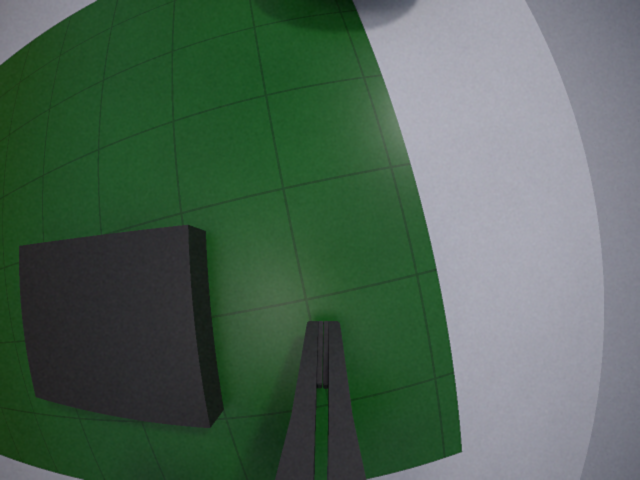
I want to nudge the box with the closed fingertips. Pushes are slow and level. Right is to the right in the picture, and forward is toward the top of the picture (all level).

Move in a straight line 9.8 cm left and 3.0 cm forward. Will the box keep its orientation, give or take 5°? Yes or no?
No
